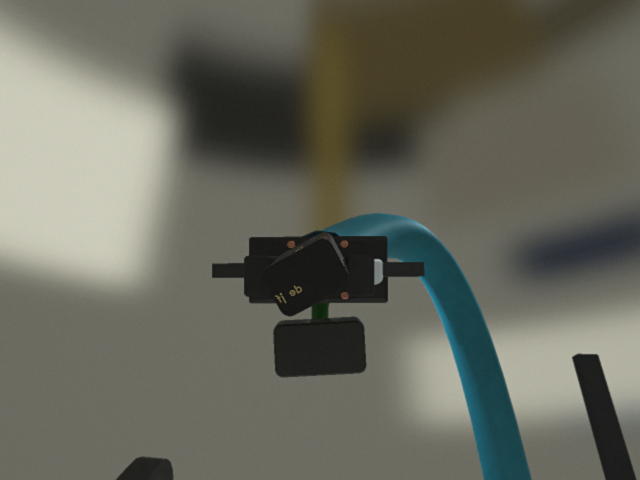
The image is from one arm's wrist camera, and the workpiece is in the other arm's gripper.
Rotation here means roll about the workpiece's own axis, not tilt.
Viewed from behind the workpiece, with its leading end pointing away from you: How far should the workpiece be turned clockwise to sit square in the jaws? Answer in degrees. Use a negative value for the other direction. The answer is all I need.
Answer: -28.0
